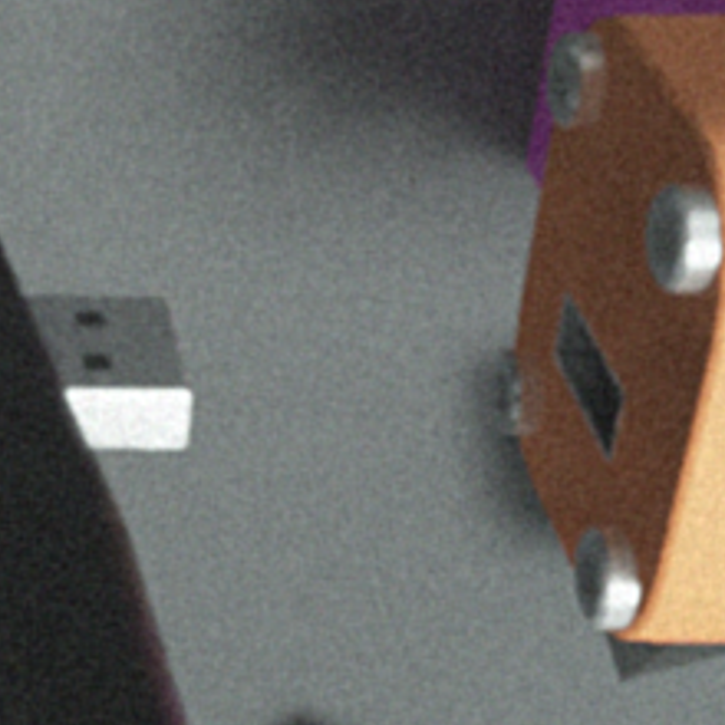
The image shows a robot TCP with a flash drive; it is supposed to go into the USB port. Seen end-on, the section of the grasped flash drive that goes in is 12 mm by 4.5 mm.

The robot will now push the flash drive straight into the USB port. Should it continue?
Yes. It's lined up and straight, so push it straight in.

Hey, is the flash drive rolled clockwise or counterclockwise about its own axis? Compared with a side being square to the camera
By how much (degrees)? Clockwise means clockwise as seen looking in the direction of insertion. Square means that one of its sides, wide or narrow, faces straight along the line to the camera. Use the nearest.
33° clockwise
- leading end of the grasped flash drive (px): (177, 369)
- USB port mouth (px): (588, 373)
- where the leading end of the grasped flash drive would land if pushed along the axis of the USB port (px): (588, 373)
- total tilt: 0°
